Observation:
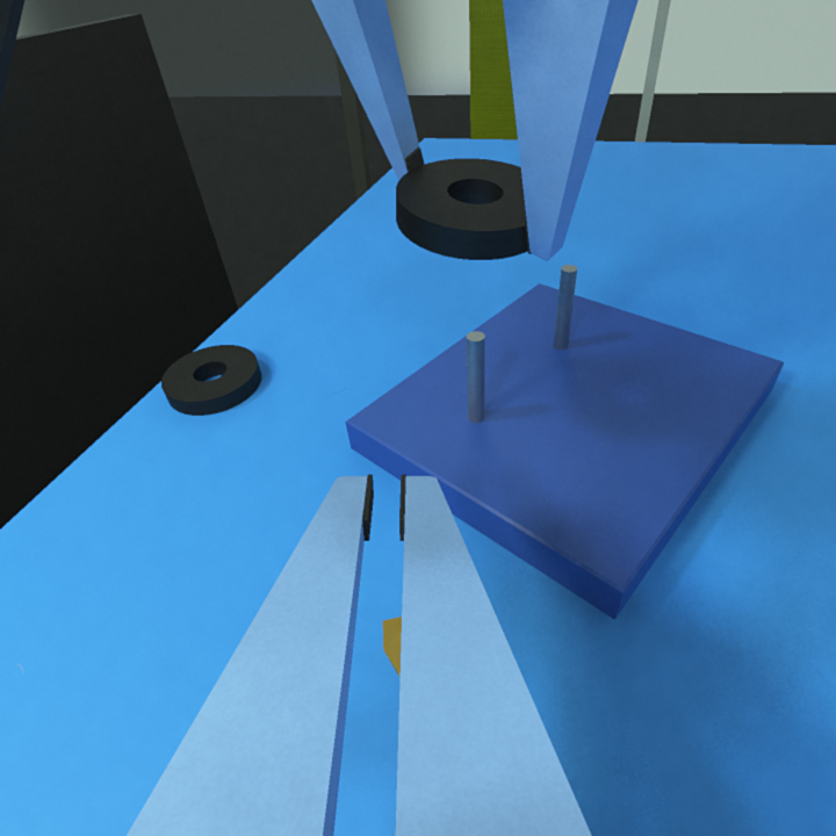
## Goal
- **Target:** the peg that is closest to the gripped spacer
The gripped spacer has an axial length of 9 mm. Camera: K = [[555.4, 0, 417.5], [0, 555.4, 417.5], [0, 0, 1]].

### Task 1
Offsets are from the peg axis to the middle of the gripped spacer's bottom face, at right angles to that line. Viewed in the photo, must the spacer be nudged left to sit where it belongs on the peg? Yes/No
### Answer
No
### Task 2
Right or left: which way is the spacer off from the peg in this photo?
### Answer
It's off to the left.
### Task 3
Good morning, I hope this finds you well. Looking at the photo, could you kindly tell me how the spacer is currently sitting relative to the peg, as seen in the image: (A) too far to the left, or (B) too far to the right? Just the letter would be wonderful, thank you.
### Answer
A
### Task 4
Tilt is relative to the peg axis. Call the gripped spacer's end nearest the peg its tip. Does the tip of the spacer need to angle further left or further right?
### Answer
Further right
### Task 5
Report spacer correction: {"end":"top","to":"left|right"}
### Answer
{"end":"top","to":"left"}
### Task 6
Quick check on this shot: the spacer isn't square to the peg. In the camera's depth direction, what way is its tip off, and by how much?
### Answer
Away from the camera, 5°
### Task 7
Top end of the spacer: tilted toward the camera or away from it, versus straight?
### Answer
Toward
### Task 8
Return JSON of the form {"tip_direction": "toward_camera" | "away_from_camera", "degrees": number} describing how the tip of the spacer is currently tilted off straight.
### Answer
{"tip_direction": "away_from_camera", "degrees": 5}
